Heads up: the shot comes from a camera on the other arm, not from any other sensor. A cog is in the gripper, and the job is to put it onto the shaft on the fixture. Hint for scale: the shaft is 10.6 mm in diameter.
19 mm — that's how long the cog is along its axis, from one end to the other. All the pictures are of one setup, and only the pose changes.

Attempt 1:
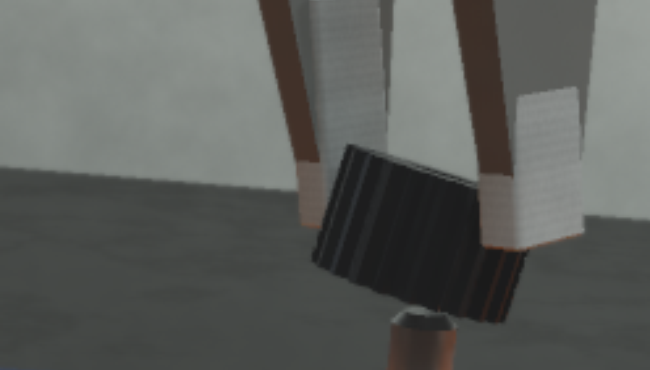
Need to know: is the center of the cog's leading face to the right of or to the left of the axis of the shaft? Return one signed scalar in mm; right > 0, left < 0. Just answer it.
-3.2
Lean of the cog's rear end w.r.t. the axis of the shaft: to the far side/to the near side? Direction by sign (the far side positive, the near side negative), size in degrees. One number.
3

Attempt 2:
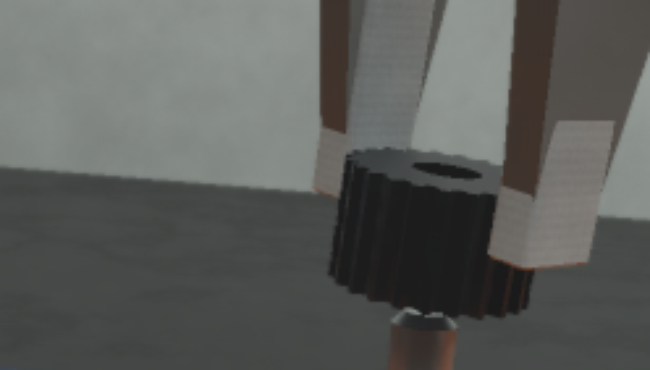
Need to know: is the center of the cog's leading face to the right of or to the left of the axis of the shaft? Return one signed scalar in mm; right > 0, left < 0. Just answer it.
0.0
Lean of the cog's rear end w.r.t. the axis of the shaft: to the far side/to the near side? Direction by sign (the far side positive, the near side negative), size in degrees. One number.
-5

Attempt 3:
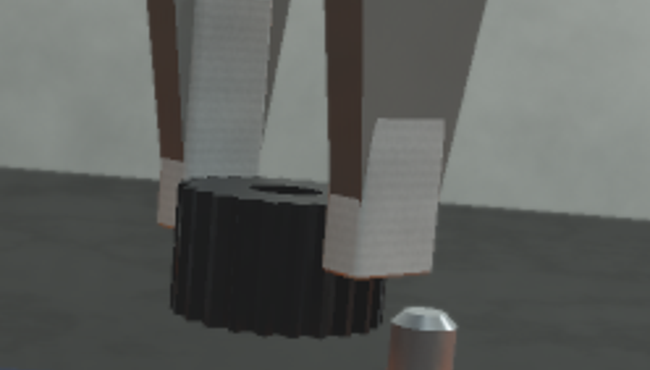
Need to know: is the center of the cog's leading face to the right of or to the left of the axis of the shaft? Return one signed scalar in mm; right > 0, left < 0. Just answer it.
-23.4
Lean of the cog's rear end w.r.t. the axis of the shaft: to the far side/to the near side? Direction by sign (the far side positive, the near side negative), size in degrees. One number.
0

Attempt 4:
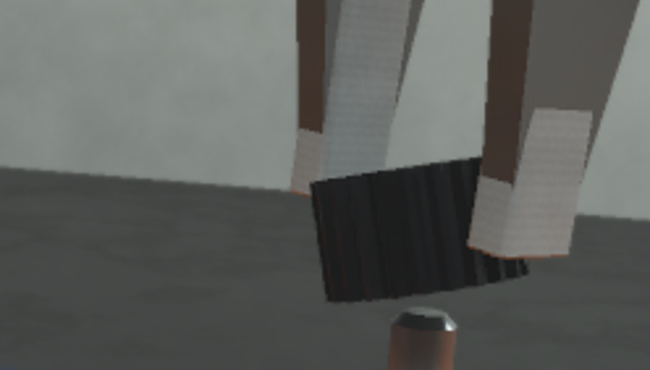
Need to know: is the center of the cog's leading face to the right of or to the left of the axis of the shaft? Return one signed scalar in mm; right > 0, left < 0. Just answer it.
-0.2
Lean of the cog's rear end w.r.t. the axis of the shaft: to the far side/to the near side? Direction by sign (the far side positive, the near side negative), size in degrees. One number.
6

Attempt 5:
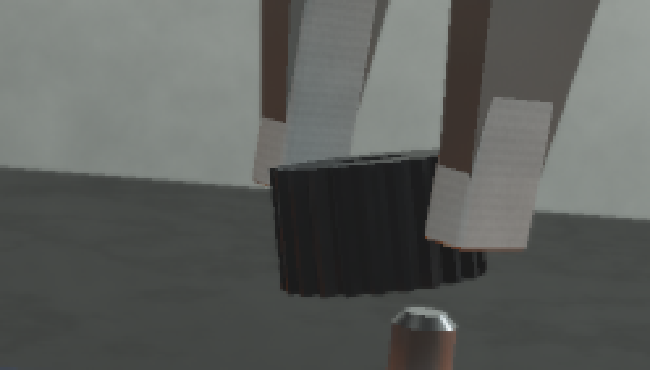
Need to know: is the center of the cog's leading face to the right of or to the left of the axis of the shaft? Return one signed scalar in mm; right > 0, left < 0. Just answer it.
-7.1
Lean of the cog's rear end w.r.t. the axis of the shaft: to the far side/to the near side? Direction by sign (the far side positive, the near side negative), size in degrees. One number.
2

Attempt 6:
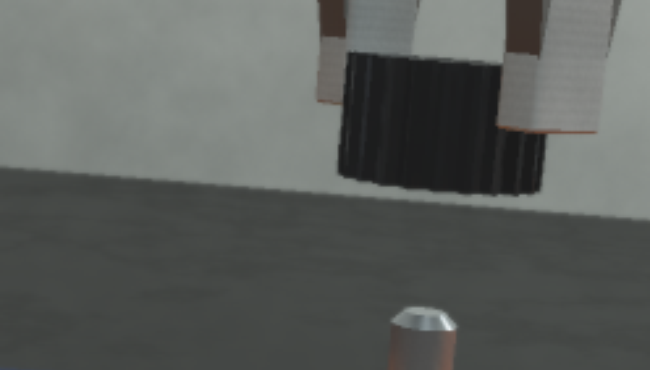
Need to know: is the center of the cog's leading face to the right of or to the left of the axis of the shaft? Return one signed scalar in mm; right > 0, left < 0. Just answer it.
0.0
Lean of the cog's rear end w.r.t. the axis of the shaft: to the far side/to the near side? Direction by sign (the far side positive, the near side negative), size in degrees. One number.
0
